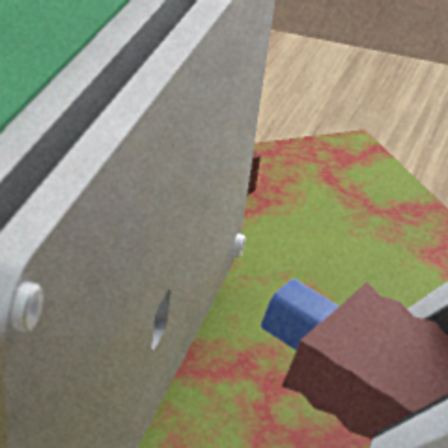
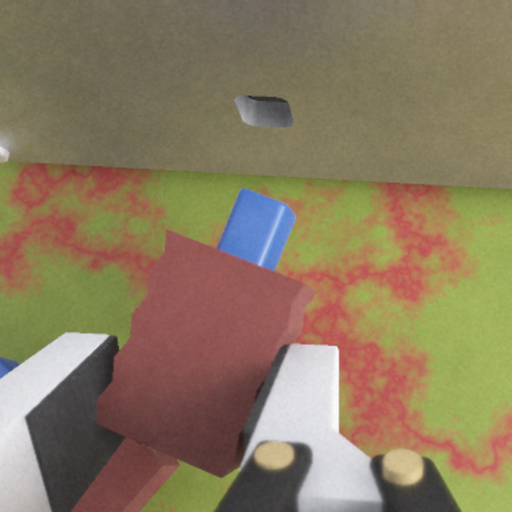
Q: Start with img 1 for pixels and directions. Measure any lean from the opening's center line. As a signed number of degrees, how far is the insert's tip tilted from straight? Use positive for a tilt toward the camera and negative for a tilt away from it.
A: -9°

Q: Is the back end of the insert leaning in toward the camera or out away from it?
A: toward

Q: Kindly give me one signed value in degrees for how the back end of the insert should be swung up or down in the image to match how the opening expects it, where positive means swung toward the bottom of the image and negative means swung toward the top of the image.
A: -18°

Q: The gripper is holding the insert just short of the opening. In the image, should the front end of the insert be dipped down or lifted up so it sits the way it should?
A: down

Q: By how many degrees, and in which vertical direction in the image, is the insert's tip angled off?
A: 18° up

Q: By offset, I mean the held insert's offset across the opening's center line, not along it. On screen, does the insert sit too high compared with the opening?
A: Yes

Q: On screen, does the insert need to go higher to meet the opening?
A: No

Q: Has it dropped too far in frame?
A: No
